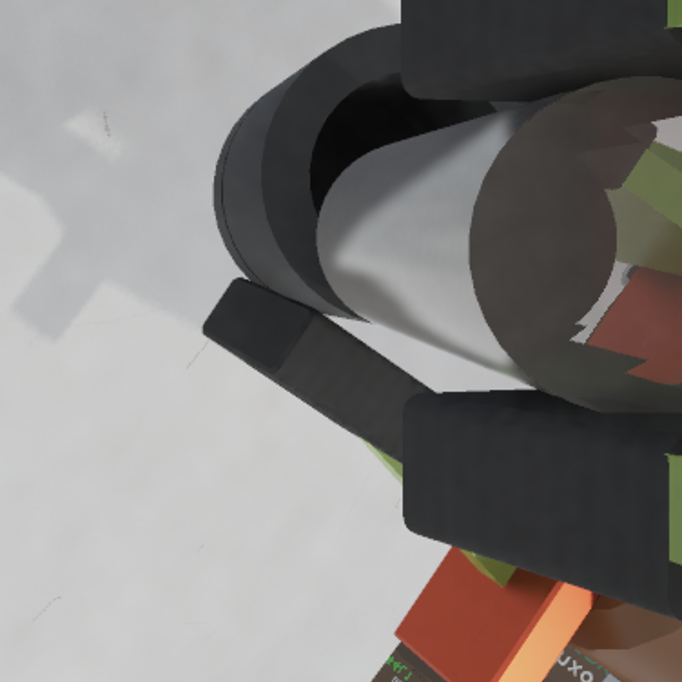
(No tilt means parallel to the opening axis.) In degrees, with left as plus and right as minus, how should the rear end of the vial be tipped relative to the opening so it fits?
-4°
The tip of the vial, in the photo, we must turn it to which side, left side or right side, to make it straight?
left
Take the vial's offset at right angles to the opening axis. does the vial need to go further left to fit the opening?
no
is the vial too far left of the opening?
yes
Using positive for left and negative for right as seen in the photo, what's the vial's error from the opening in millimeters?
+1 mm
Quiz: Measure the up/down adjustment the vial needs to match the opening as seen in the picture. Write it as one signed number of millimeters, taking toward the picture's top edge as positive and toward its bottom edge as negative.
+6 mm
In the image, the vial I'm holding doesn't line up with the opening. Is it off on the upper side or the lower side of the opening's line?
lower
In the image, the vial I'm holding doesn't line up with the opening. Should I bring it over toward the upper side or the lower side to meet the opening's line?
upper
